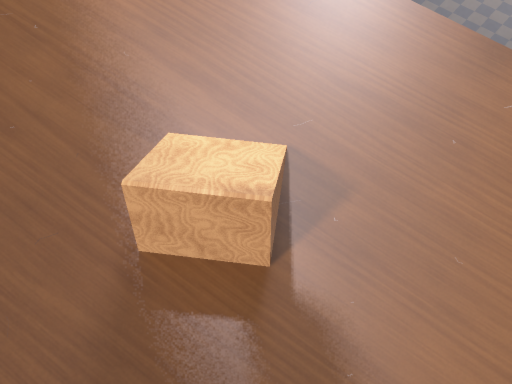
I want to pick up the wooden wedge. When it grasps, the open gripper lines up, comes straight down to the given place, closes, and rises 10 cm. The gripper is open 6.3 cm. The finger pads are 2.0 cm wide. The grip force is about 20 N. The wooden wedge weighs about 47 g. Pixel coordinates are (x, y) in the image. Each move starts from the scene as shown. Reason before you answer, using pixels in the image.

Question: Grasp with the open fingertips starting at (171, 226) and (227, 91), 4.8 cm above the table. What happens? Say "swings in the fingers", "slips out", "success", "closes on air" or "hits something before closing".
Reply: Way in: clear.
Between the pads: nothing. They close 0.3 cm short of it.
Answer: closes on air

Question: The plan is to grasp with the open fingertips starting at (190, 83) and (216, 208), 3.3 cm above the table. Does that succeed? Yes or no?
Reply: Way in: a finger hits the wooden wedge at (193, 193).
Answer: No
